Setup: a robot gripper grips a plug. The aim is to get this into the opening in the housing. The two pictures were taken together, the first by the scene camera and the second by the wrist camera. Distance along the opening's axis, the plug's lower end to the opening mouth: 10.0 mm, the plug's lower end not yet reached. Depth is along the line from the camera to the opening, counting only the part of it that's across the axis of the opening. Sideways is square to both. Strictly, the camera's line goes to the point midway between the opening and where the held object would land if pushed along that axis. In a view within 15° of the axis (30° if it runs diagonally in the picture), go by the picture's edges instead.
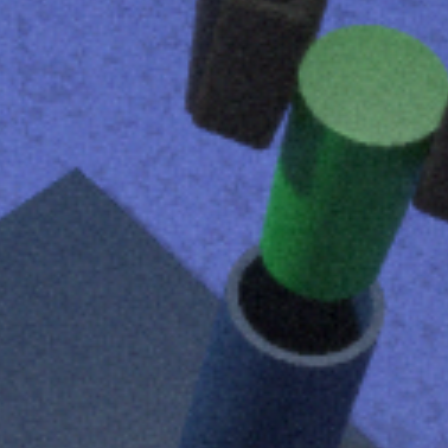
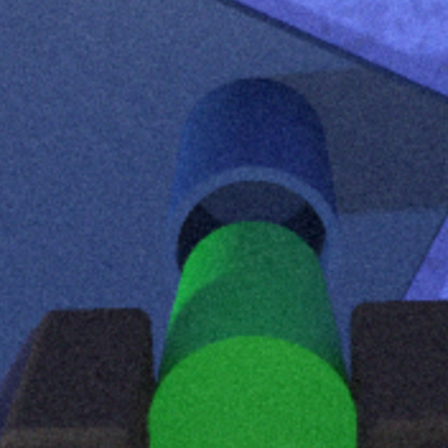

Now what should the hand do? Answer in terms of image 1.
It's lined up and straight, so push it straight in.
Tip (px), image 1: (321, 249)
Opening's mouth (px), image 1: (305, 299)
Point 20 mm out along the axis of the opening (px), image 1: (338, 197)
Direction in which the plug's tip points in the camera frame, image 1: [-0.03, 0.57, 0.82]
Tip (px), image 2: (252, 290)
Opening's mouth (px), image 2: (252, 253)
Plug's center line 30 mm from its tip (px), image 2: (252, 429)
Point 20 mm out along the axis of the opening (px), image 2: (252, 329)
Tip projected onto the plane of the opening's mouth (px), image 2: (252, 254)
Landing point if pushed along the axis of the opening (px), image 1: (305, 299)
